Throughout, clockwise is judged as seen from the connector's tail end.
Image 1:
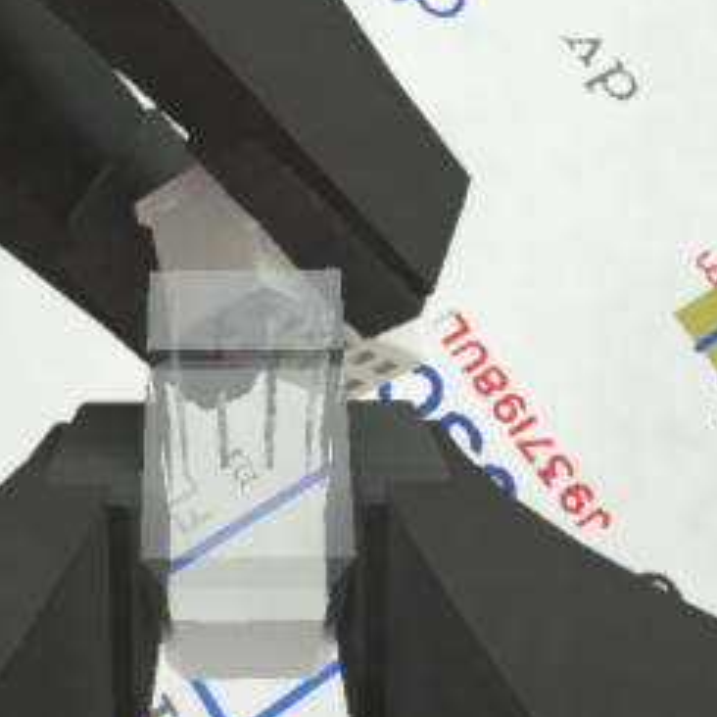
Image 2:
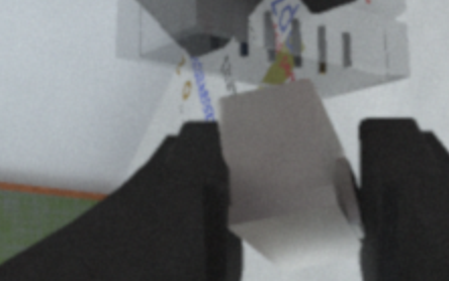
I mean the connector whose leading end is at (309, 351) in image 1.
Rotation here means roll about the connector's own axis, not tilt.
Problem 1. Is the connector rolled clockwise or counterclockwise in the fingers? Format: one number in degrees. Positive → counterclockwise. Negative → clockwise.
10
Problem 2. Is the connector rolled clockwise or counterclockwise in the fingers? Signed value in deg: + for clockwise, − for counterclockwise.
-10
